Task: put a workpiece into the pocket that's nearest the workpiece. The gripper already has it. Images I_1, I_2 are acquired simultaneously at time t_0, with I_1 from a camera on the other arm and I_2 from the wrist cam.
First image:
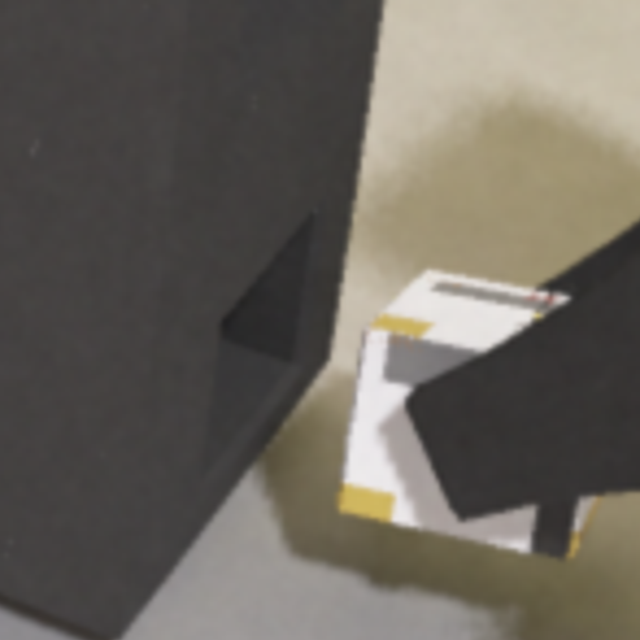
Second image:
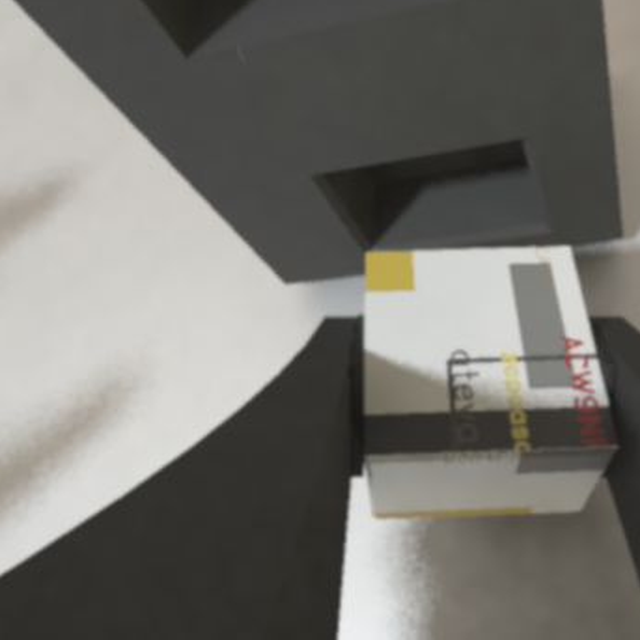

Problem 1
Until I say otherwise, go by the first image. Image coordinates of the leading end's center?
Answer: (380, 384)
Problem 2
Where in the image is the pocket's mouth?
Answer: (265, 347)
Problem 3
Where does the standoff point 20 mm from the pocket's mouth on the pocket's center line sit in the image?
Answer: (415, 396)
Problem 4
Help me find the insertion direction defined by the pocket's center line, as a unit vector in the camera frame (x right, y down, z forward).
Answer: [-0.86, -0.24, 0.45]
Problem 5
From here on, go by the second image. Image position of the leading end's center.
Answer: (462, 288)
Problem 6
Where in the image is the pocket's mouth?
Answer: (438, 205)
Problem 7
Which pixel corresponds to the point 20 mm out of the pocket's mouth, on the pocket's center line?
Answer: (442, 318)
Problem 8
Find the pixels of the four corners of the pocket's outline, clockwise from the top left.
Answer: (320, 178), (522, 144), (544, 229), (372, 254)
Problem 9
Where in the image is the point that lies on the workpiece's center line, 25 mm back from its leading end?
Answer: (480, 454)
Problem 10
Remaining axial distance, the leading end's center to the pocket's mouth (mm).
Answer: 14.6 mm
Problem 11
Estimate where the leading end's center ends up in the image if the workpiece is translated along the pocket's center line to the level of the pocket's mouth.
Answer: (458, 209)
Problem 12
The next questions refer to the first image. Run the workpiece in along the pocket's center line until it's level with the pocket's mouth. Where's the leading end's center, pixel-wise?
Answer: (273, 349)
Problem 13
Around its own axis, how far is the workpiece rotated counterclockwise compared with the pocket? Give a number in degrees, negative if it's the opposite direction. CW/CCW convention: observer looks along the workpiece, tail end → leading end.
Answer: -16
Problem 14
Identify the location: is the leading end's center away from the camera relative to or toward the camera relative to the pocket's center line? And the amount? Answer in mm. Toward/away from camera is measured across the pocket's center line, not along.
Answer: Away, 3.7 mm
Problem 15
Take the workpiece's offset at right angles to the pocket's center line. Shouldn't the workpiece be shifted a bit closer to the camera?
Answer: Yes
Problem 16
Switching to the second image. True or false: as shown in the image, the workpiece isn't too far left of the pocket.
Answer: True
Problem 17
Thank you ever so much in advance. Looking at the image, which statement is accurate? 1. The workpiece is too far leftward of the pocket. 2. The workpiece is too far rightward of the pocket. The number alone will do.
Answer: 2
